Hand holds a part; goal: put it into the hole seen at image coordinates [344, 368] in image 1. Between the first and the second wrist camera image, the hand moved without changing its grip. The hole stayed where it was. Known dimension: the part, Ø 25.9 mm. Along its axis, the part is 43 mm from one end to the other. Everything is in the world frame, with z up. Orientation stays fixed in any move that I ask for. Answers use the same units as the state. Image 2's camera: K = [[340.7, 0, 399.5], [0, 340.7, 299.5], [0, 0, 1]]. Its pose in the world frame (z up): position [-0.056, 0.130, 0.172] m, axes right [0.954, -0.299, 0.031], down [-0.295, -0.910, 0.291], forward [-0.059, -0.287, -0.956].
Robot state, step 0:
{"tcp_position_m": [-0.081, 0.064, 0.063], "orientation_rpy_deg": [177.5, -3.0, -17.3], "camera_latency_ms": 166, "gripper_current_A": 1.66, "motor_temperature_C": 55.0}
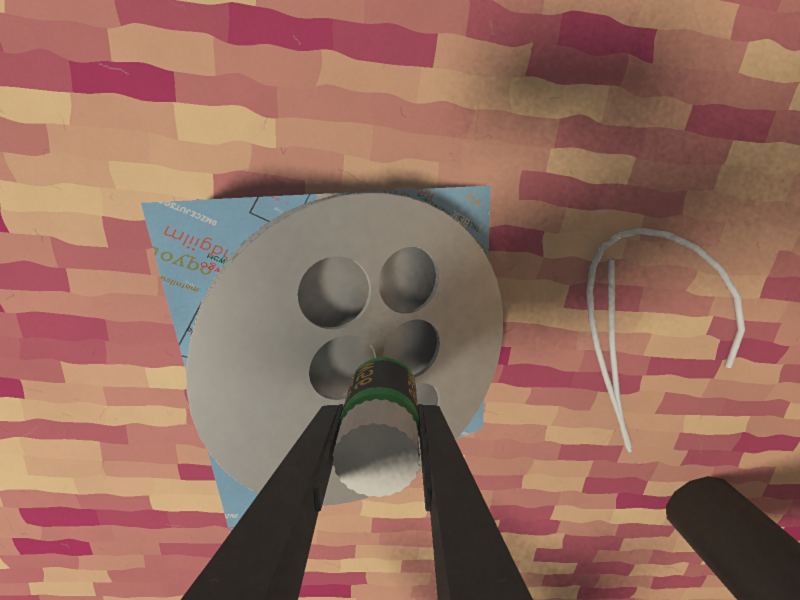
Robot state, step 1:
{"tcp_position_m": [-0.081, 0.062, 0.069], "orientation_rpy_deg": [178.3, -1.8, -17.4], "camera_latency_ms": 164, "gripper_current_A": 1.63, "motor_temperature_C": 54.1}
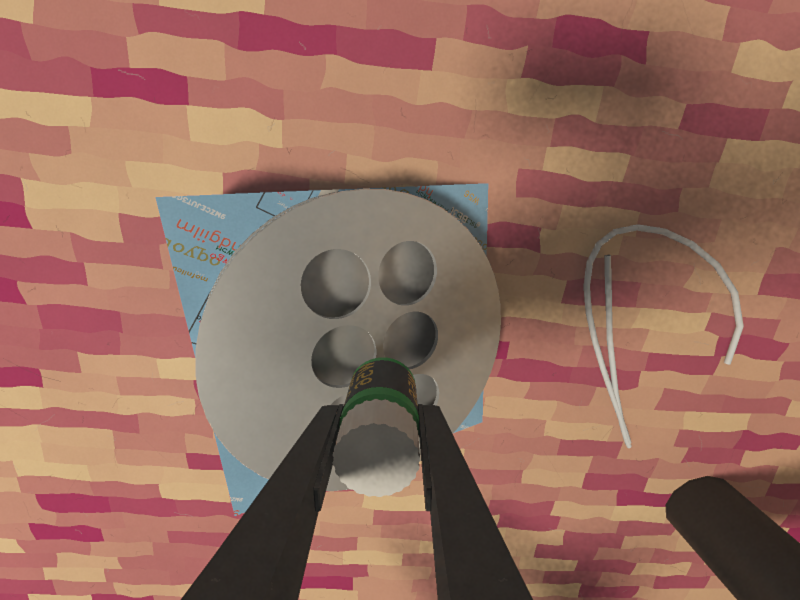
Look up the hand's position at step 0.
[-0.081, 0.064, 0.063]
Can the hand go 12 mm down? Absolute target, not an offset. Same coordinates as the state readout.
[-0.081, 0.062, 0.057]
